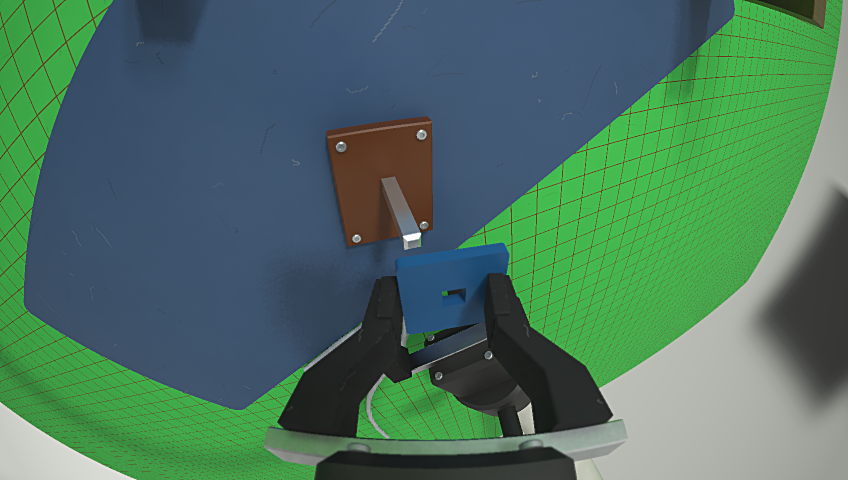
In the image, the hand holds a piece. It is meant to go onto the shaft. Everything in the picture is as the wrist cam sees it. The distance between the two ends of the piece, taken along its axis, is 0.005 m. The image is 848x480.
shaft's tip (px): (413, 243)
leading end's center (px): (451, 287)
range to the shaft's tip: 12.3 cm
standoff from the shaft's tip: 22 mm
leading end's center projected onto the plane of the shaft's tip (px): (431, 245)
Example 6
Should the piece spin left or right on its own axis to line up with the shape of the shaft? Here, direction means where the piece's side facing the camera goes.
right
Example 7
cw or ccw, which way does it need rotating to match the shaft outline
cw
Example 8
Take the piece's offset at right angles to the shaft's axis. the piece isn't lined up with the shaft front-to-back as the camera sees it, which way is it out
back, away from the camera
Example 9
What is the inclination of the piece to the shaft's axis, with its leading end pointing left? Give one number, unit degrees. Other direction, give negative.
-7.5
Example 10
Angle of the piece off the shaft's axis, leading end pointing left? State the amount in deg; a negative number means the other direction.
-7.5
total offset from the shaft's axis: 7 mm
